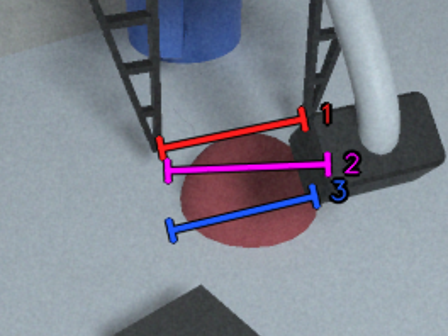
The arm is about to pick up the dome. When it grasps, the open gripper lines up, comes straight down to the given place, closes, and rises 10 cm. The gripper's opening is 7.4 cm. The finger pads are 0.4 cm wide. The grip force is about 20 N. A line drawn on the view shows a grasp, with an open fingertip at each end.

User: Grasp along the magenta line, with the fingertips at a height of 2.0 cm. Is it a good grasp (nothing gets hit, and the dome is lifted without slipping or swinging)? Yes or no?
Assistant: No
